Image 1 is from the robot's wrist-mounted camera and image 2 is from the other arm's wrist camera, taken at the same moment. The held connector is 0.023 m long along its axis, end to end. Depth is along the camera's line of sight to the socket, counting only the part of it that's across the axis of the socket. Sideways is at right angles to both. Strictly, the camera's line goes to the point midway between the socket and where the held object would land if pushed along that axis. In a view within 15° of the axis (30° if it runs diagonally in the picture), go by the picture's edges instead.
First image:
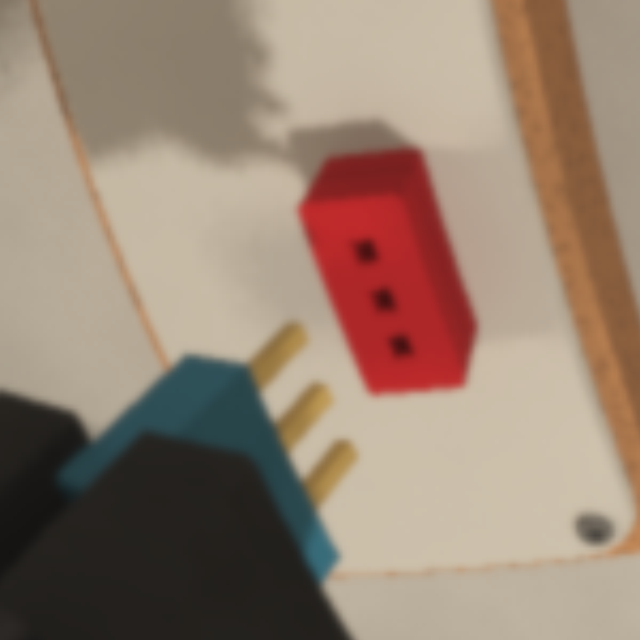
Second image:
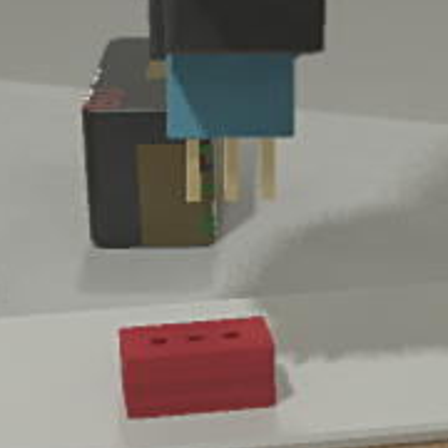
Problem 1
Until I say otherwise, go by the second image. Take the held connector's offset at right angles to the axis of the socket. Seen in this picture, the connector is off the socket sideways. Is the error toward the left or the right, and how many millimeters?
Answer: Toward the right, 5.5 mm

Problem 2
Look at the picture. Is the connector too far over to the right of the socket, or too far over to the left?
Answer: right

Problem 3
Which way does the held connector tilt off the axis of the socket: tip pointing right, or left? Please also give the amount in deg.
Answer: left, 1 degree

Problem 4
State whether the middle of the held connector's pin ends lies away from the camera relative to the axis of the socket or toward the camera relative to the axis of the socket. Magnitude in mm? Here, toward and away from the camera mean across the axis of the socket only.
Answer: toward, 1.0 mm

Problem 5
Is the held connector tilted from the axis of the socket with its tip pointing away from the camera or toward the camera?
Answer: toward

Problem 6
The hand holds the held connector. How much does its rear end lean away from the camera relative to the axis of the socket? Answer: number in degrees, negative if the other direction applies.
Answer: 18
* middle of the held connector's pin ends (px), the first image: (323, 391)
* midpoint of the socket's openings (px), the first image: (381, 301)
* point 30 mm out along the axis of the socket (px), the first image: (304, 538)
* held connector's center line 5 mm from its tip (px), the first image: (288, 430)
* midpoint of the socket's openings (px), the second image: (195, 336)
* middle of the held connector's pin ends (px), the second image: (231, 200)
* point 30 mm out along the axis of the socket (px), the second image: (187, 130)
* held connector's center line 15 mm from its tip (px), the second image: (230, 87)
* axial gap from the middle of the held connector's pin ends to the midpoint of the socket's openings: 20.3 mm
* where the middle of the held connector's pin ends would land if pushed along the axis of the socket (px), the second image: (235, 338)
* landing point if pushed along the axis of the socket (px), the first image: (379, 248)
